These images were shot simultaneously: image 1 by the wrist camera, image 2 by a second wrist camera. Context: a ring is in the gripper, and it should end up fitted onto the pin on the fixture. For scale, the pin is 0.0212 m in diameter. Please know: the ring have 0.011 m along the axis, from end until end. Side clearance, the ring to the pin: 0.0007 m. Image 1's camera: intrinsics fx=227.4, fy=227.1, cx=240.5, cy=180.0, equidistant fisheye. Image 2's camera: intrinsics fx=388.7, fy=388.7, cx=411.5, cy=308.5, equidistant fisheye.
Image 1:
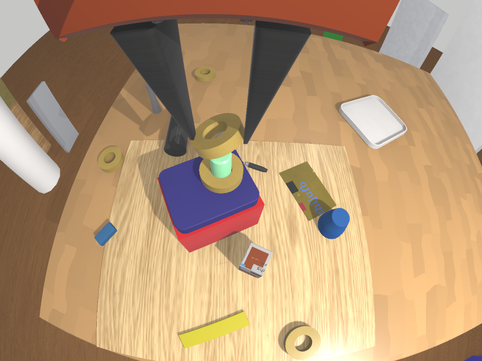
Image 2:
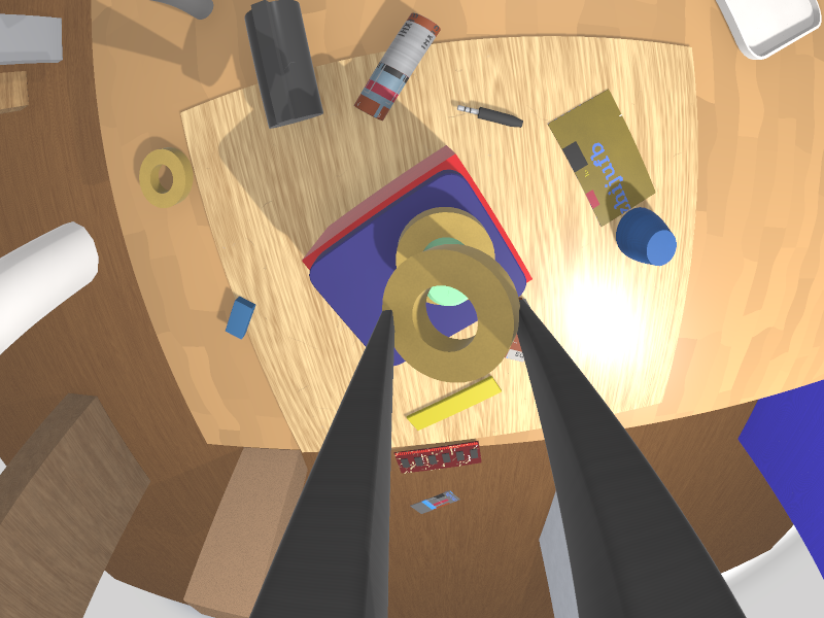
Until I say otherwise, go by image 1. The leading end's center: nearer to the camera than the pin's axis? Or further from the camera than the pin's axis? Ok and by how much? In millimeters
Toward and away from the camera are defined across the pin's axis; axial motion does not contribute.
Nearer, 0.1 mm
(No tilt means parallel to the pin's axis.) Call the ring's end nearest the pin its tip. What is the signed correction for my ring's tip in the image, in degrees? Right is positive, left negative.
-22°
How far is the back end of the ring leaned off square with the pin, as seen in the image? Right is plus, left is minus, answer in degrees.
-22°
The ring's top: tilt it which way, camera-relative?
Toward the camera.
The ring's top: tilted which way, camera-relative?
Away from the camera.
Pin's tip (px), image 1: (220, 153)
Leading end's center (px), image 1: (220, 139)
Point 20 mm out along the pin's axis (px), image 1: (219, 140)
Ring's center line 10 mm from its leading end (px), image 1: (215, 131)
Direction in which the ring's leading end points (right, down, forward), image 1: [0.35, 0.61, 0.71]
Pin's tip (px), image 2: (449, 284)
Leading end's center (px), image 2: (455, 308)
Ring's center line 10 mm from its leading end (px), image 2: (445, 318)
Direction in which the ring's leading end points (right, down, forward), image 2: [0.43, -0.30, 0.85]
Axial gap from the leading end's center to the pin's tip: 21.0 mm
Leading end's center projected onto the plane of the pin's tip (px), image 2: (451, 284)
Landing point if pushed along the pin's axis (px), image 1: (221, 154)
